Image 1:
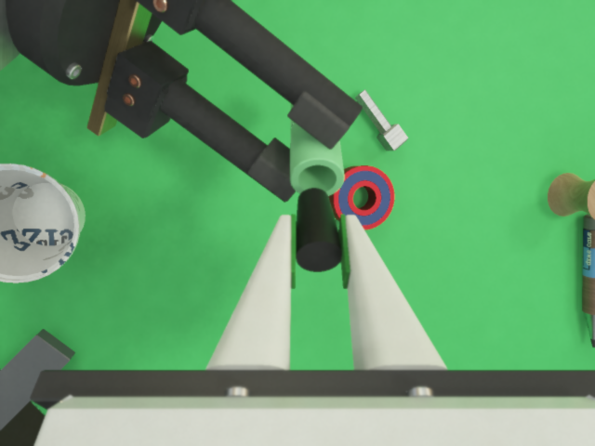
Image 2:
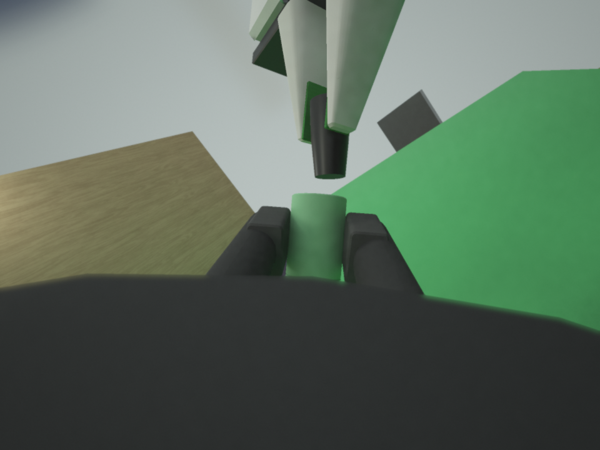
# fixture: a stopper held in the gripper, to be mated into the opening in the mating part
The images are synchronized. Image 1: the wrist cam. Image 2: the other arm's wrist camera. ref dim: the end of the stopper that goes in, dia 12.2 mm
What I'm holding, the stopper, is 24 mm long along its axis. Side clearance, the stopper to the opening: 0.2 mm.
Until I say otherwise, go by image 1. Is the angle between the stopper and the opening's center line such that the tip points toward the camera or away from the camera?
away
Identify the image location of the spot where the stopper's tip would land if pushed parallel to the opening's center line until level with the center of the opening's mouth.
(312, 185)
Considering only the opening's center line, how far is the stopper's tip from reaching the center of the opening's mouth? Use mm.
6.6 mm
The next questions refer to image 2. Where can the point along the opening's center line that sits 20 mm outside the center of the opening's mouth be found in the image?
(324, 135)
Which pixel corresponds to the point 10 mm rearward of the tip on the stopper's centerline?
(329, 145)
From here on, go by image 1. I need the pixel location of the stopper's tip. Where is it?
(313, 199)
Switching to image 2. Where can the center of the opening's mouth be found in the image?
(319, 196)
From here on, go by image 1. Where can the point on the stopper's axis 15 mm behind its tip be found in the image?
(316, 233)
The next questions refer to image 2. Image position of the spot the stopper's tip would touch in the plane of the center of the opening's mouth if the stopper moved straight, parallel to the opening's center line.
(328, 197)
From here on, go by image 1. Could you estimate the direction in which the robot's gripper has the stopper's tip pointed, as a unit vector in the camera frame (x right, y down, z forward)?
[-0.04, -0.70, 0.71]
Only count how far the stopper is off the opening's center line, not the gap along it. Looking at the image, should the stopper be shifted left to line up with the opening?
No
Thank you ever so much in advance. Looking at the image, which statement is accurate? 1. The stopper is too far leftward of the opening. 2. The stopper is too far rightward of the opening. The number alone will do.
1
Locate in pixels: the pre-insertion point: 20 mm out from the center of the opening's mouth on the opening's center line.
(320, 226)
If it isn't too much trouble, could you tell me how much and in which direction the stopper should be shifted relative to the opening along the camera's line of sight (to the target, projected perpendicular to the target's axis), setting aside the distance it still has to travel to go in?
2.4 mm toward the camera
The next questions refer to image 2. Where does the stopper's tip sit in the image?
(330, 176)
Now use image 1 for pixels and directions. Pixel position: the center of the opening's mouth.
(317, 179)
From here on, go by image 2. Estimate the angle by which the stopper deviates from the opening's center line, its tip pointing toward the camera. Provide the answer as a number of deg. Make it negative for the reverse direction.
-1
